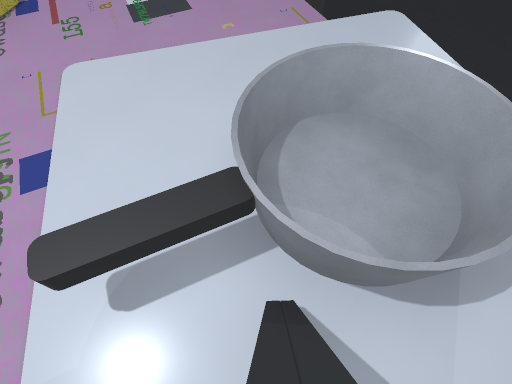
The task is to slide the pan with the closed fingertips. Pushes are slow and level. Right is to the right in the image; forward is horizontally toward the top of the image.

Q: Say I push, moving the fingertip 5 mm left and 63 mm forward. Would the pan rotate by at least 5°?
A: Yes

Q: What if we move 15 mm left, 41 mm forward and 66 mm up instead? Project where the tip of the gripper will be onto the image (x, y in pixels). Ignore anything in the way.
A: [247, 160]

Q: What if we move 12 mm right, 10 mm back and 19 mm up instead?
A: [310, 317]

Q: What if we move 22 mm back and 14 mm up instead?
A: [283, 351]

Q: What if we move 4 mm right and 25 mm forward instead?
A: [285, 258]

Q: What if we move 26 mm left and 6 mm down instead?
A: [229, 307]
